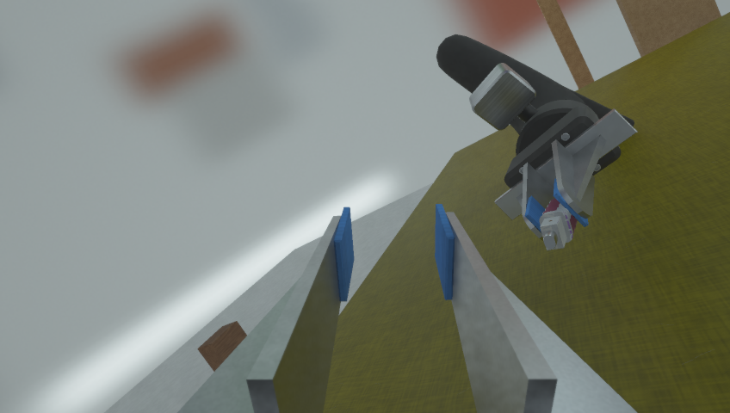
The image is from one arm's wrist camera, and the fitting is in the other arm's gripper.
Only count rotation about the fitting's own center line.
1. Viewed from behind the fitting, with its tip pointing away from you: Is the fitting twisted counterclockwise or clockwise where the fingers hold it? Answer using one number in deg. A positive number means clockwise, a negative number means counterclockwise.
-25

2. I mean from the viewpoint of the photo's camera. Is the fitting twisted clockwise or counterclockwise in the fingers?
clockwise
